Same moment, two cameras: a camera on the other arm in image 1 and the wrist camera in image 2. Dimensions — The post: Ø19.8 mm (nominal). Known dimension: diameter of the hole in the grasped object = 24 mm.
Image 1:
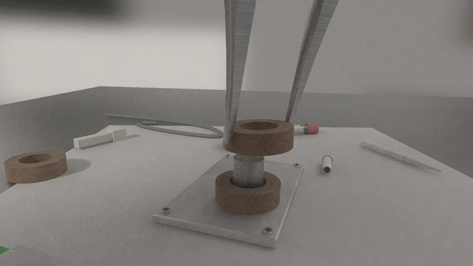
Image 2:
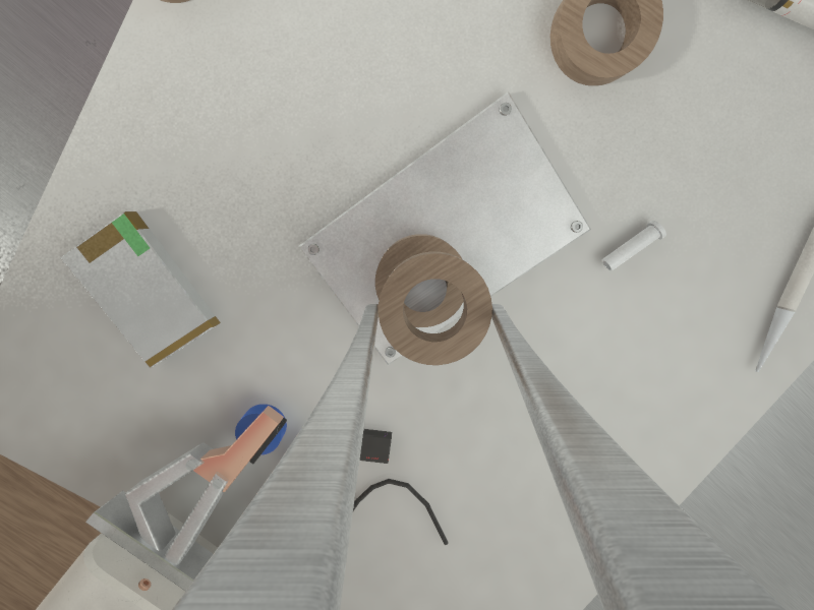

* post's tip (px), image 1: (248, 157)
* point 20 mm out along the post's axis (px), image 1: (249, 126)
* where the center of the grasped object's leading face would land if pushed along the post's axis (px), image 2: (432, 300)
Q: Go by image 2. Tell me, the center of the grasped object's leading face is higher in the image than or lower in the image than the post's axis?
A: lower
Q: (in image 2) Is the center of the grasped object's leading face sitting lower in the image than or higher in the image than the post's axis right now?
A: lower
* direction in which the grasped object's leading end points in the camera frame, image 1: [0.02, 0.97, 0.24]
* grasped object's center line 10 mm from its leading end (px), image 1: (258, 130)
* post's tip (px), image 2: (422, 289)
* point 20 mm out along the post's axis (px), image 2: (424, 298)
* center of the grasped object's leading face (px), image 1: (259, 145)
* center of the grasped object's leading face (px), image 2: (433, 304)
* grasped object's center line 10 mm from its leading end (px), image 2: (434, 309)
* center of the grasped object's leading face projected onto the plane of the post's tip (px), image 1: (258, 158)
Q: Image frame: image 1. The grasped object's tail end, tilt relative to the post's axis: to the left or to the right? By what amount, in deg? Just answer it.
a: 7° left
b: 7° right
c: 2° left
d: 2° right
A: c
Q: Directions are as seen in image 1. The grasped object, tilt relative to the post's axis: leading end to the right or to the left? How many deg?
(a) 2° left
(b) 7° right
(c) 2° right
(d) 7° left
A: c
